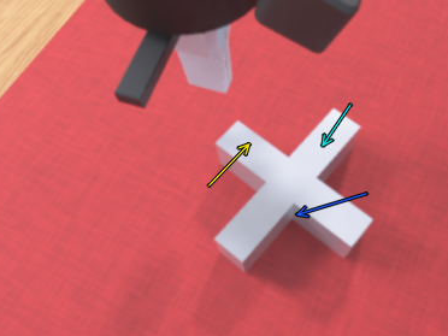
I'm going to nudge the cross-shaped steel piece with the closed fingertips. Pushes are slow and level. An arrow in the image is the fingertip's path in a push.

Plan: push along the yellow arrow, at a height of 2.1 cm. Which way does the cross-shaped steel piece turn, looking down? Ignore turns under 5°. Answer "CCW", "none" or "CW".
CW
